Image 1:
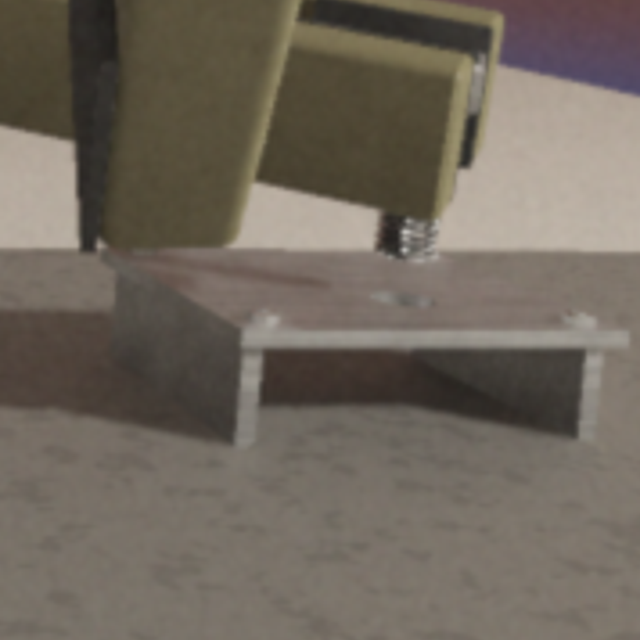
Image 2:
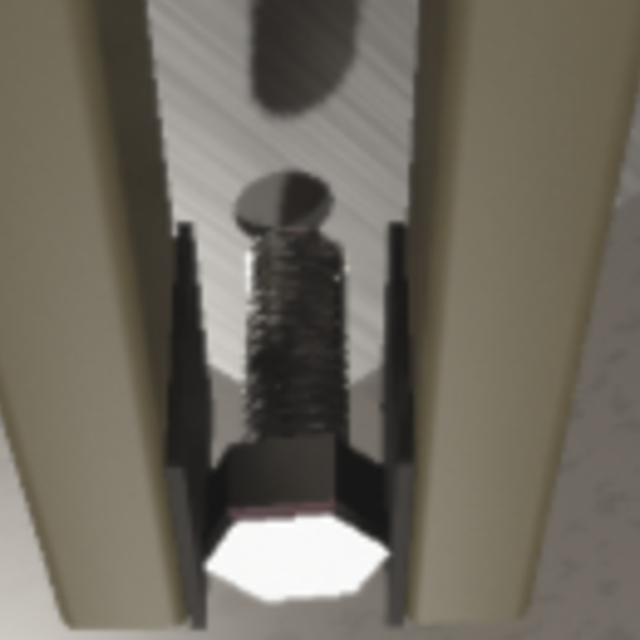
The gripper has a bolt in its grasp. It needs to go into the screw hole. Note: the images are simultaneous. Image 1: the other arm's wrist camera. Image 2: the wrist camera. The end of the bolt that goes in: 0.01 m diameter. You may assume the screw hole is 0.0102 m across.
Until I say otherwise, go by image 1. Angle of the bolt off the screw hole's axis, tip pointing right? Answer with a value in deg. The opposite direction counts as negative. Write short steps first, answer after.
Tip at (403, 251)
10 mm back along its center line: (412, 192)
If it were straight, that would be at (409, 189)
The difference has a component of 3.9 px right
At about 6.45 px/mm, that's 3.9 / 6.45 = 0.6 mm
Its back end leans asin(0.6 / 10) = 3° that way, so its tip points left
Answer: -3

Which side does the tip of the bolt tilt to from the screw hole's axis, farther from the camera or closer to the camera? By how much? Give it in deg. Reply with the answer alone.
farther, 11°
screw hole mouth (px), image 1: (404, 299)
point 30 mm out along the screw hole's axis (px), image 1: (421, 111)
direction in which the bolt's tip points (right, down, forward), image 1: [-0.11, 0.96, 0.25]
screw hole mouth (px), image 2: (283, 207)
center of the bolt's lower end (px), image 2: (296, 255)
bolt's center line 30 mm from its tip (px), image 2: (296, 526)
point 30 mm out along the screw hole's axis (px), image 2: (341, 442)
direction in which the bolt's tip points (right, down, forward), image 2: [-0.05, -0.83, 0.55]
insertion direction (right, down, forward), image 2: [-0.23, -0.77, 0.60]
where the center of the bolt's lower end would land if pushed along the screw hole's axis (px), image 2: (283, 201)
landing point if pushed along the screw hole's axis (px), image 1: (399, 298)
